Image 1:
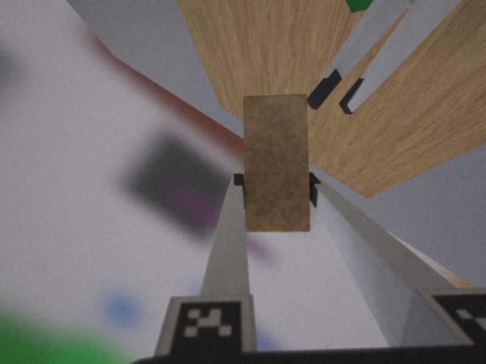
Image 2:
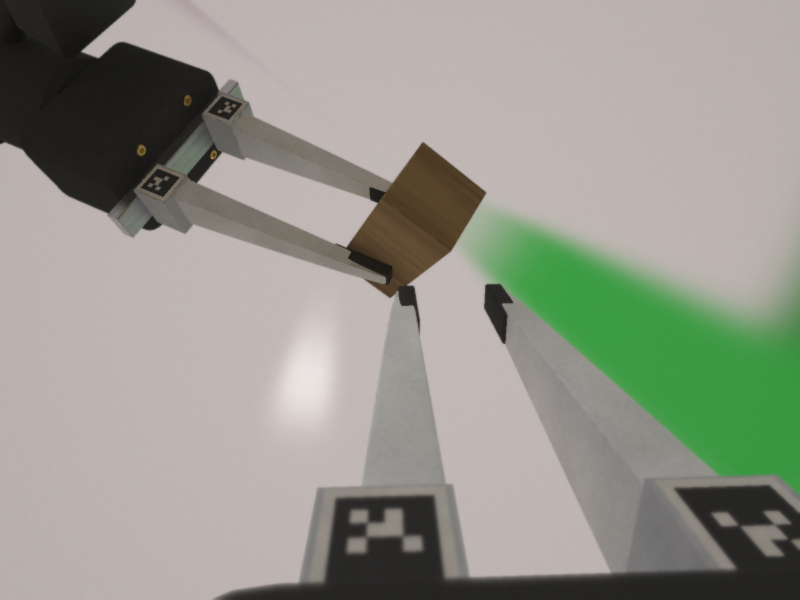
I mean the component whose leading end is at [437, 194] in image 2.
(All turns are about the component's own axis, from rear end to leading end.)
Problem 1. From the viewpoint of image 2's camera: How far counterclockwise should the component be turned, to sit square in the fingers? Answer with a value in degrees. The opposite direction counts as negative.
+5
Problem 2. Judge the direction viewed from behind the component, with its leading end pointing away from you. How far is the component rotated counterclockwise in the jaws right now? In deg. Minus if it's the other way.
+5
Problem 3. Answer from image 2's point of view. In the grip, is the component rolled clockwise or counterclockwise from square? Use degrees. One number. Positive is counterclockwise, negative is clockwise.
-5
